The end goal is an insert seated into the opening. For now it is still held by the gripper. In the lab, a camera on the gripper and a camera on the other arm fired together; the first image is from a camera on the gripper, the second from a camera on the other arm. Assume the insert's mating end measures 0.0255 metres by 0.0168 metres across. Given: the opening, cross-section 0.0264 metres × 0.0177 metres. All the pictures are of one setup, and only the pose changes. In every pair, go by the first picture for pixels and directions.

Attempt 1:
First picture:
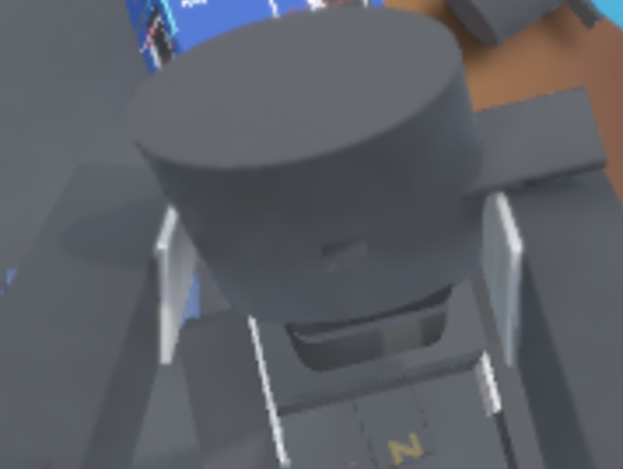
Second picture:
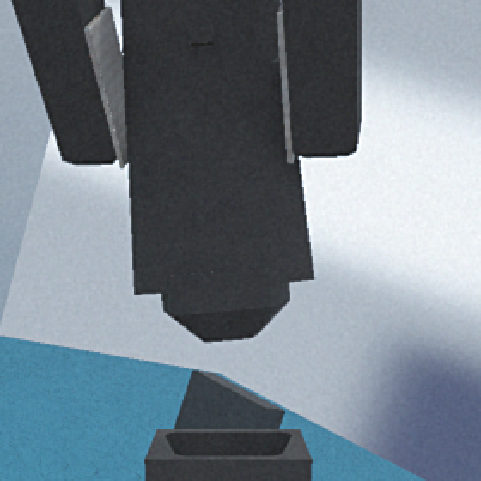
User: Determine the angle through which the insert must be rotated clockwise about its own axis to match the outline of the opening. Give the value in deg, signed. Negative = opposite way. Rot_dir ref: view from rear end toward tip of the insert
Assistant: -1

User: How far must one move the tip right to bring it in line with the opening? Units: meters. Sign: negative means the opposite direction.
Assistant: 0.000

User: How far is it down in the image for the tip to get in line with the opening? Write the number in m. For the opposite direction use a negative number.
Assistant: 0.000

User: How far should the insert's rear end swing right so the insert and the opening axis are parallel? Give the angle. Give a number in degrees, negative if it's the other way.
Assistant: 5

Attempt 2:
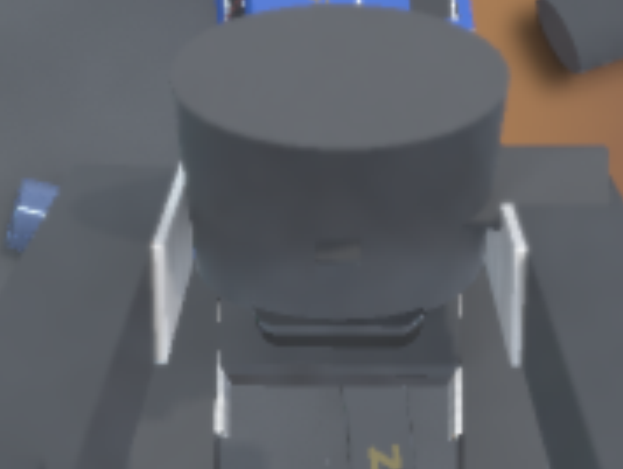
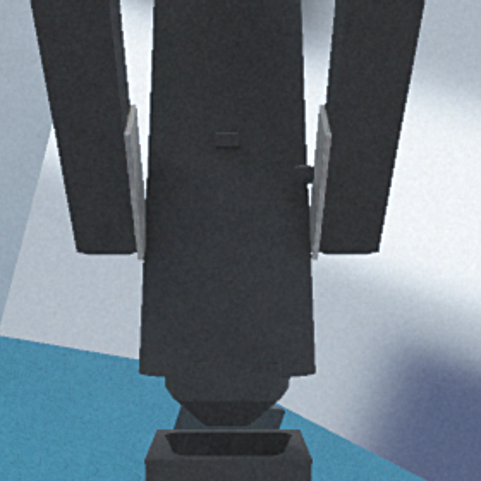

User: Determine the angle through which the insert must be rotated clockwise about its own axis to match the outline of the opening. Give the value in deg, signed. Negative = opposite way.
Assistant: 0

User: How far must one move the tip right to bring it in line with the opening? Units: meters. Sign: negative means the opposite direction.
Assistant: 0.000

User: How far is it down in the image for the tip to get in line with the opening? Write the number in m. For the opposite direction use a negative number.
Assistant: 0.000

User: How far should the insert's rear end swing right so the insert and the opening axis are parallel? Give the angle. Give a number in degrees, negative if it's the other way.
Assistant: 0

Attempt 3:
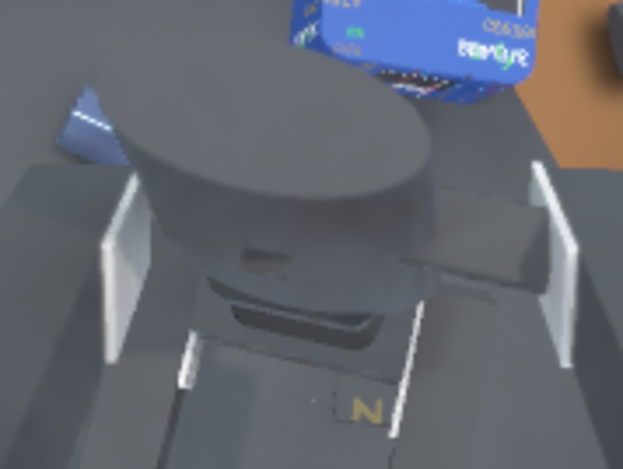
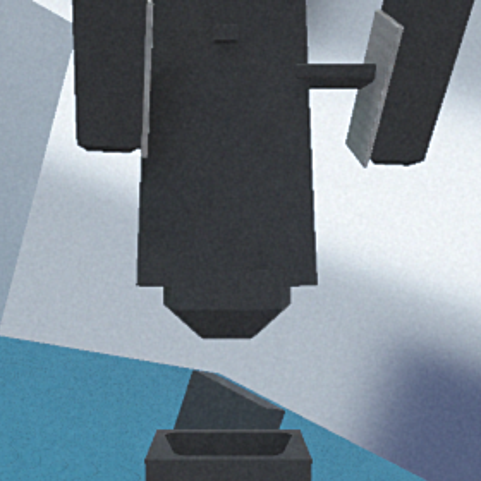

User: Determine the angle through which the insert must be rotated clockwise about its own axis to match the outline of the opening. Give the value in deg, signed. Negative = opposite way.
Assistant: 0

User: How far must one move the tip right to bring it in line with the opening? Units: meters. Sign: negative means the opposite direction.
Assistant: 0.000

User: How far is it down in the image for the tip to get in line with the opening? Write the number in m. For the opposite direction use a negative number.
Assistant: 0.000

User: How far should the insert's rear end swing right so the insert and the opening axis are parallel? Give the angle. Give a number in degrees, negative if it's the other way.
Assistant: 0

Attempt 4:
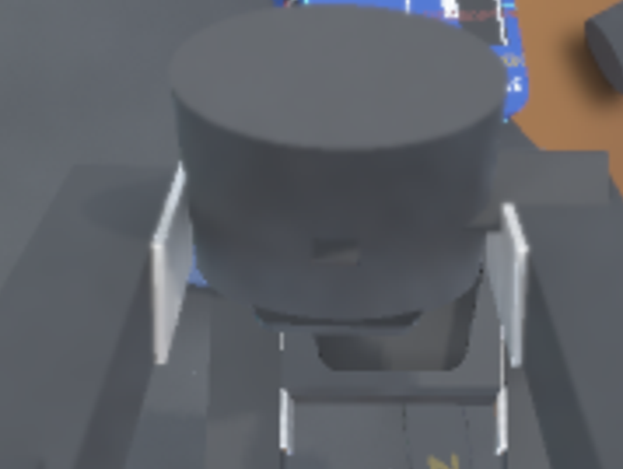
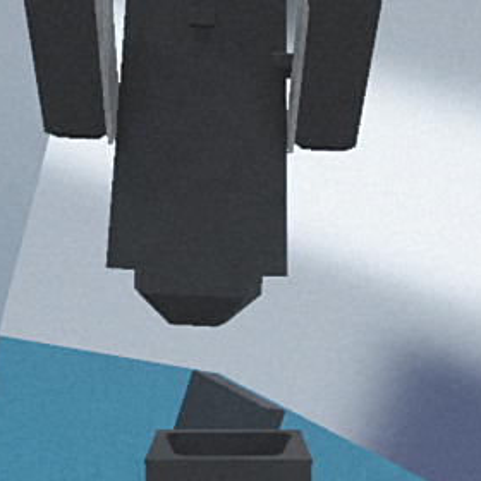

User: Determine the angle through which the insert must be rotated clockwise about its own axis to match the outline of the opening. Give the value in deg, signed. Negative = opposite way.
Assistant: -1

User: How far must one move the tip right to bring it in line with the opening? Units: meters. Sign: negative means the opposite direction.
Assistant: 0.007

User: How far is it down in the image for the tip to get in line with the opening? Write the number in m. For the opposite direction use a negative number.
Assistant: 0.001

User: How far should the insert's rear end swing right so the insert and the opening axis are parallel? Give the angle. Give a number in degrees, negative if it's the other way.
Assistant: -3

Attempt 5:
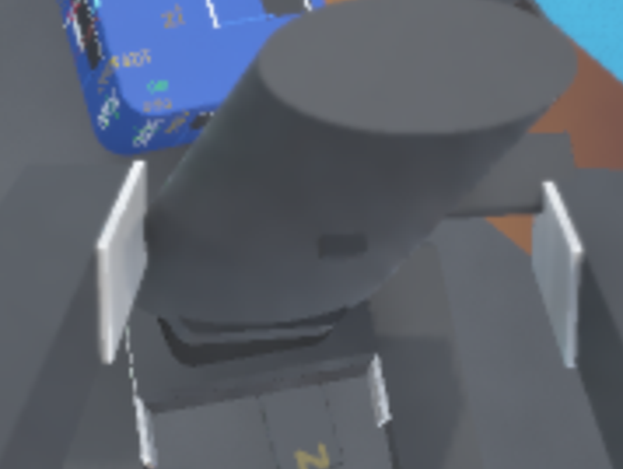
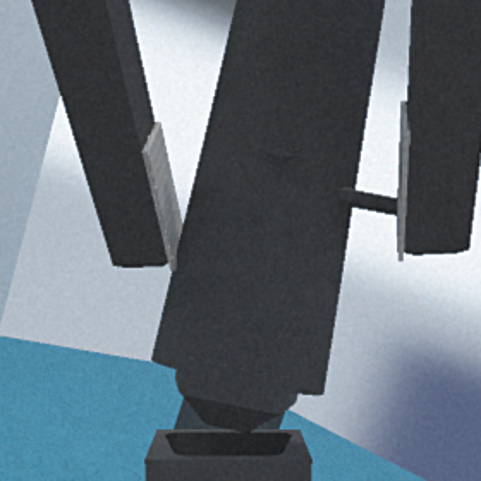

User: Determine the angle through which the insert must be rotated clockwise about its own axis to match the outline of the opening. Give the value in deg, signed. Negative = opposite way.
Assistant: -4

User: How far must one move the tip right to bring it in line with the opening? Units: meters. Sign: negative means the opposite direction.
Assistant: 0.000

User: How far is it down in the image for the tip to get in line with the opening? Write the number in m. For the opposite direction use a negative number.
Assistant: 0.000

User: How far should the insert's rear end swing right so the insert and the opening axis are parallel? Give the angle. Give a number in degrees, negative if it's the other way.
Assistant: -11
